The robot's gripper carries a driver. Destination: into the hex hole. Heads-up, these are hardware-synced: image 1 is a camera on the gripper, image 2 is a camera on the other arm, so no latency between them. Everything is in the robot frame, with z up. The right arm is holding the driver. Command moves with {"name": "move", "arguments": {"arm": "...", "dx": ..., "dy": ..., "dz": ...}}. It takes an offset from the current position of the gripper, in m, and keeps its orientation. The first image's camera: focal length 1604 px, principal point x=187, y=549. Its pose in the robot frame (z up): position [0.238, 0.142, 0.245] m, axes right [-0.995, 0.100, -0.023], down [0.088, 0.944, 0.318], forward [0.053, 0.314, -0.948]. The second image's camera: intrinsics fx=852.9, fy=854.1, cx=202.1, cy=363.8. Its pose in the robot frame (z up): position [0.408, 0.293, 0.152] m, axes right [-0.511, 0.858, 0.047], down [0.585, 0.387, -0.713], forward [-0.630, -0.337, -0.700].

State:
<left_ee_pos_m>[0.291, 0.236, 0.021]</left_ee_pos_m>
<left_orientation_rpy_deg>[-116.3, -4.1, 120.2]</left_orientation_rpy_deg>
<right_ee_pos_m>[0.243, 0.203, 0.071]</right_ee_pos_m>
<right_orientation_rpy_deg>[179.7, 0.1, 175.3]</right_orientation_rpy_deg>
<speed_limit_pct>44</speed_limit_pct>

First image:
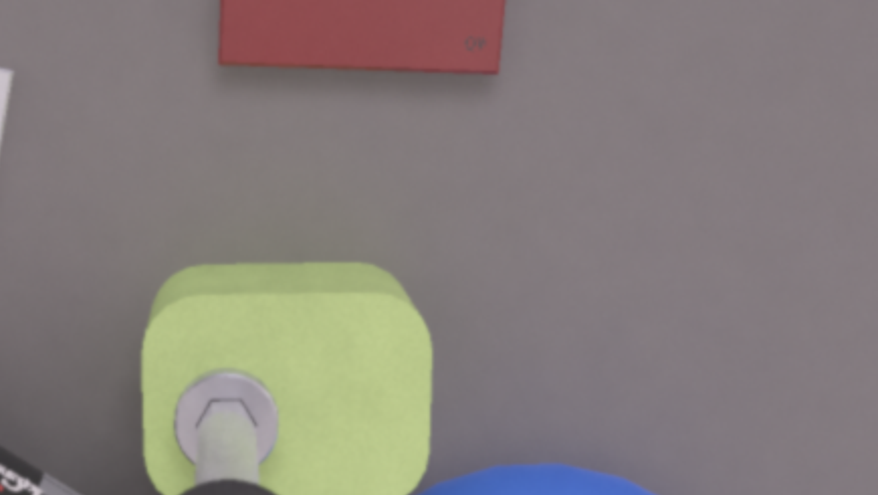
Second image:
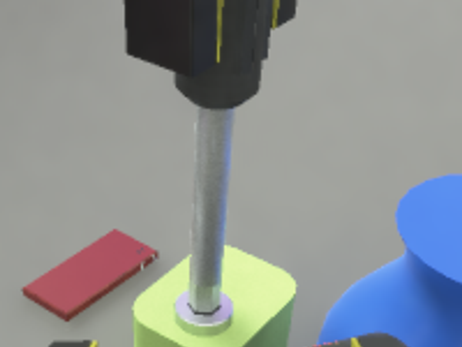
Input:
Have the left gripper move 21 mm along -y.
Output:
{"name": "move", "arguments": {"arm": "left", "dx": 0.000, "dy": -0.021, "dz": 0.000}}
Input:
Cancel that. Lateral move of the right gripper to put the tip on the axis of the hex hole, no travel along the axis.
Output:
{"name": "move", "arguments": {"arm": "right", "dx": 0.000, "dy": 0.000, "dz": 0.000}}
